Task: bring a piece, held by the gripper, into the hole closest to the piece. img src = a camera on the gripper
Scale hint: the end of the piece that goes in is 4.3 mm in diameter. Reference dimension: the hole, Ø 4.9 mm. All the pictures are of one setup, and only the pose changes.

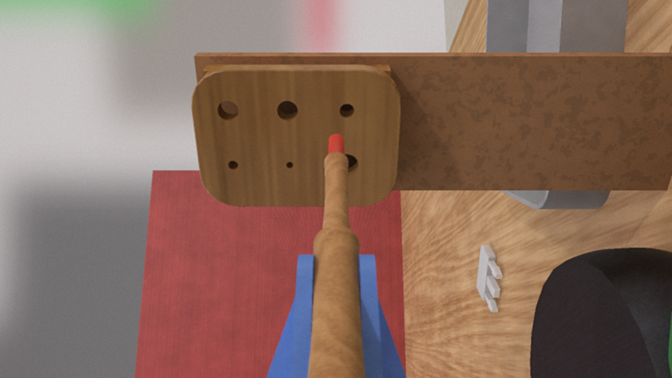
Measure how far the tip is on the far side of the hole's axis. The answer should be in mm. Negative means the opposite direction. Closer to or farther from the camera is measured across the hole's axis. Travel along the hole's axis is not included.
-0.8

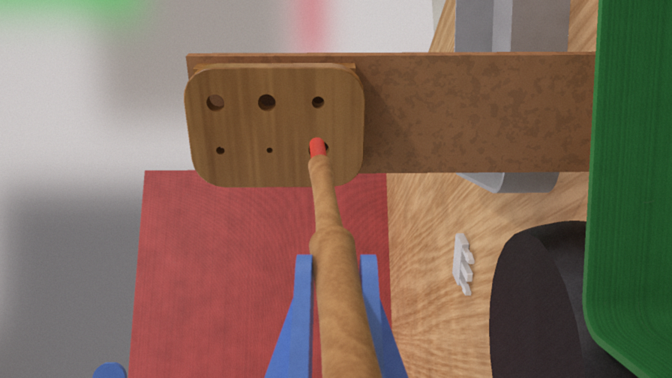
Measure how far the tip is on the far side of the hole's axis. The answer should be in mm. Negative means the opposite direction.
-6.2

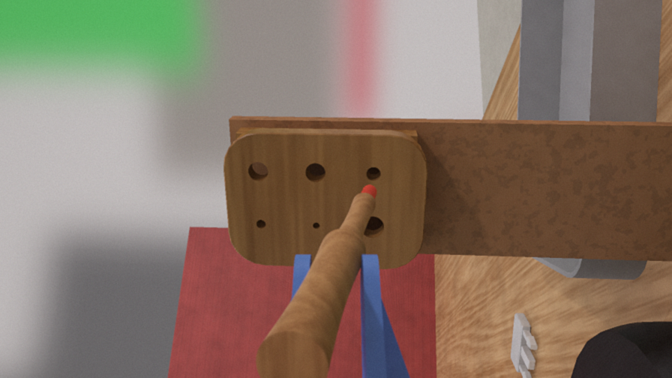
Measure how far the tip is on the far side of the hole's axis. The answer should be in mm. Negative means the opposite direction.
-2.8

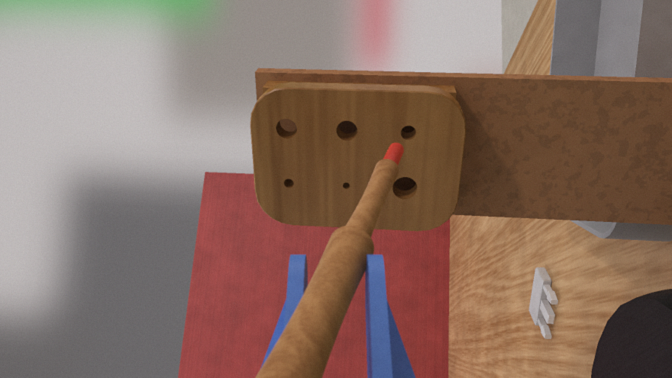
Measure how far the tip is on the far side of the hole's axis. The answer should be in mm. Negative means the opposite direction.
-3.0

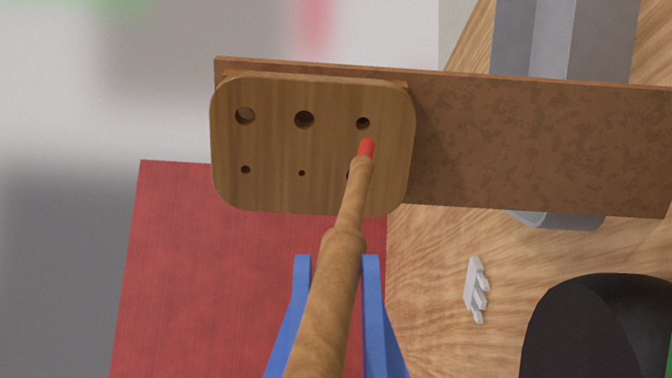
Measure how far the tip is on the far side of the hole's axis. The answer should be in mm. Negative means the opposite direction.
-4.3

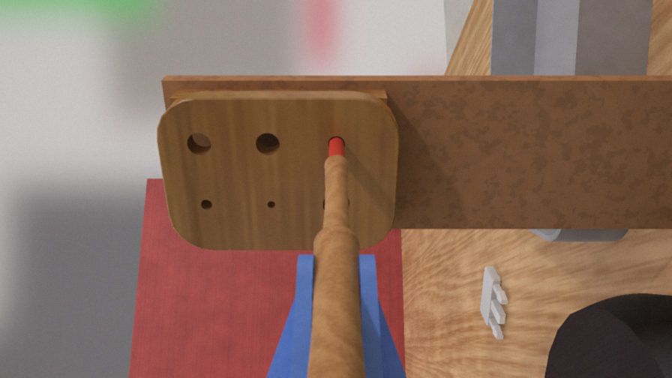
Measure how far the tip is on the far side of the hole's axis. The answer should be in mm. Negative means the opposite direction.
0.0

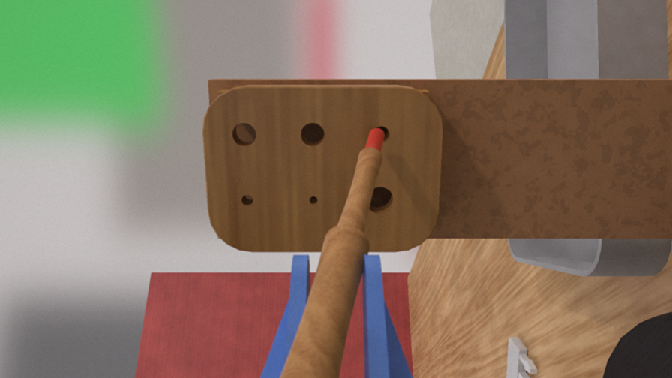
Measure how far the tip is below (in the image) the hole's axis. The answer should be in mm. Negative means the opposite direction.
-0.5

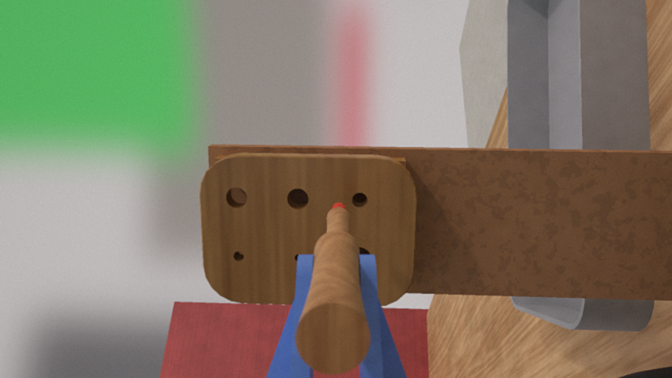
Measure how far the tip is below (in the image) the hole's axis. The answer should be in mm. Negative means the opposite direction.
0.4
